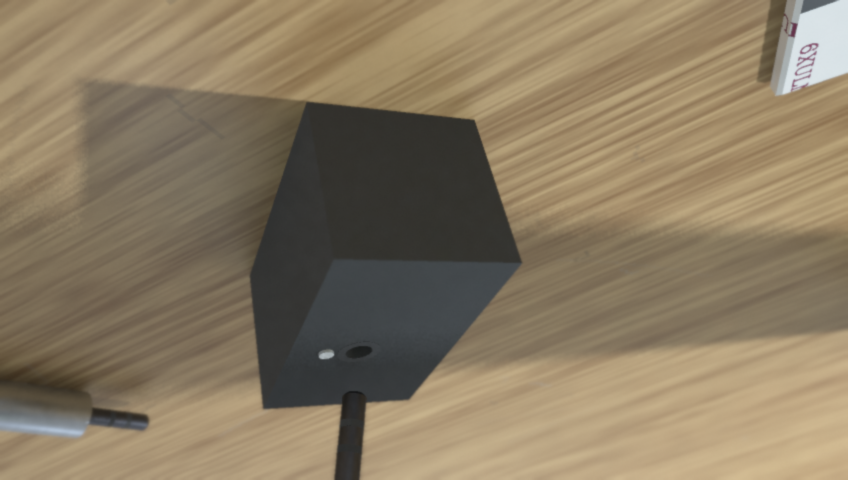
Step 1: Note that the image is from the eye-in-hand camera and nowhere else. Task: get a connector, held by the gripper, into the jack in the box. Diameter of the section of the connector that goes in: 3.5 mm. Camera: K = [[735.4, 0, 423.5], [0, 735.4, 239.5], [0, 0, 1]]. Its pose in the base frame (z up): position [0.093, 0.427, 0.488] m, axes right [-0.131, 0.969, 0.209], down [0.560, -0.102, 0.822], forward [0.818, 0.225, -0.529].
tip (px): (354, 393)
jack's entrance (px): (358, 351)
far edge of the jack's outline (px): (359, 357)
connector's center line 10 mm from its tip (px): (348, 464)
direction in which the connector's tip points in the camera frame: [0.04, -0.84, 0.54]
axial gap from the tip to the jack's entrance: 3.4 mm
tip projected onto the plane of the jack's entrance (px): (351, 372)

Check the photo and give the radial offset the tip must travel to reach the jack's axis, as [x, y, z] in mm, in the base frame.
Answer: [-6.5, 0.8, 0.0]

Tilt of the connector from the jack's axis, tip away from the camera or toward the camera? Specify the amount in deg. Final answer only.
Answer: toward, 0.5°

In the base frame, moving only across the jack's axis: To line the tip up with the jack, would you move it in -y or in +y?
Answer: +y

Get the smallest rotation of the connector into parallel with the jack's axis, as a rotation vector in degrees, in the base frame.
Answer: [-14, -2, 0]

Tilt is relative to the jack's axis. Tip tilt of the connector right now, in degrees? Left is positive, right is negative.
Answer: -14.4°

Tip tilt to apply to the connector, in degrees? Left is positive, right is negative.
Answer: +14.4°

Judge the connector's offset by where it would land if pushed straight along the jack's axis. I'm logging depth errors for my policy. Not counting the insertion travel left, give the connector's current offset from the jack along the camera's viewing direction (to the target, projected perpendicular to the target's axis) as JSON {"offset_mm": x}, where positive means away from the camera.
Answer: {"offset_mm": 6.3}

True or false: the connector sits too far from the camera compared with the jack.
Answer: True
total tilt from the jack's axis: 14.4°
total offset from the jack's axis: 6.5 mm
